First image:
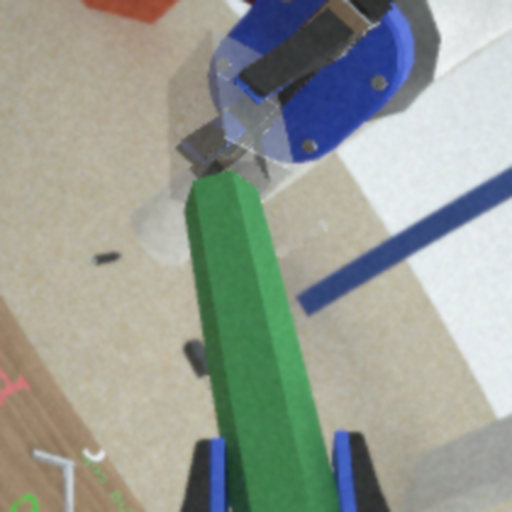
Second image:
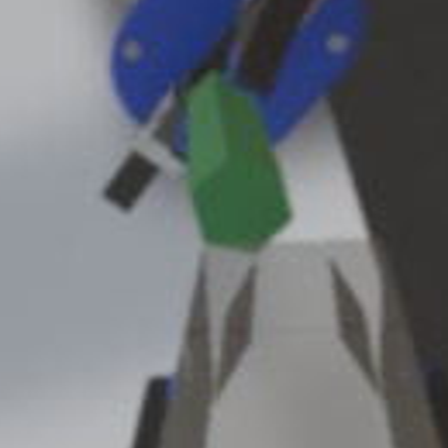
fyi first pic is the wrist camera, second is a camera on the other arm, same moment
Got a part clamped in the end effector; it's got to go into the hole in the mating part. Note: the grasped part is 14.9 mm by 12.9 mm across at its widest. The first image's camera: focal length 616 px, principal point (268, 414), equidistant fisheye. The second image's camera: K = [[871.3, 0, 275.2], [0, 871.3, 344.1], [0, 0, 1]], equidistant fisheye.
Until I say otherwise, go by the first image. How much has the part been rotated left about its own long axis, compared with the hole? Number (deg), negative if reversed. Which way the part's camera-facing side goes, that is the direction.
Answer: +18

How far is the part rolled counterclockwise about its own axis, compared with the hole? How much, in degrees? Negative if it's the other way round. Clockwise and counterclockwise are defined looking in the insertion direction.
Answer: +18

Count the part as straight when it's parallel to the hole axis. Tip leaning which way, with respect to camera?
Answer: Away from the camera.

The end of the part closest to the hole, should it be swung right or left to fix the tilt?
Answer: It should be swung right.

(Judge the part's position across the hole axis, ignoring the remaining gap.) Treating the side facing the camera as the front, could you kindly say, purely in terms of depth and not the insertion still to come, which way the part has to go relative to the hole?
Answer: Toward the back

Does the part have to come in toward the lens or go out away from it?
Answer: out

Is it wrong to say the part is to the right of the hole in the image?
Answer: Yes

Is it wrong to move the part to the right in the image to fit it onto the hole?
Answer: No
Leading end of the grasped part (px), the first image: (220, 198)
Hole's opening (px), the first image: (231, 184)
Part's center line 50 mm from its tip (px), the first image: (267, 424)
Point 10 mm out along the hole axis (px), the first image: (235, 217)
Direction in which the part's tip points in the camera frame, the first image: [-0.18, -0.86, 0.47]
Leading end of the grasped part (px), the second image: (241, 207)
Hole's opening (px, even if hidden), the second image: (294, 311)
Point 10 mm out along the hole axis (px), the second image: (293, 279)
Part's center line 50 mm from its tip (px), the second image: (225, 124)
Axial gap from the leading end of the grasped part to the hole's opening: 14.4 mm
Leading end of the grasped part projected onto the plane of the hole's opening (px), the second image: (236, 245)
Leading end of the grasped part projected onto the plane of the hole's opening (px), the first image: (215, 150)
